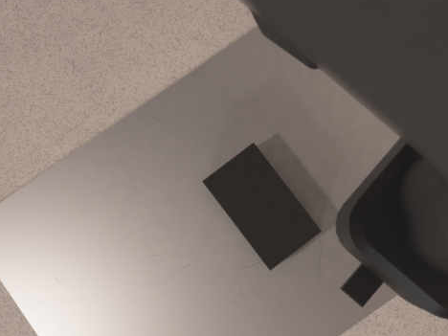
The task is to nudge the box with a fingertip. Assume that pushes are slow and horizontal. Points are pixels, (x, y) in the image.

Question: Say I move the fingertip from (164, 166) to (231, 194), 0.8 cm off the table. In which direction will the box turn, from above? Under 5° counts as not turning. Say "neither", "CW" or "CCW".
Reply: neither
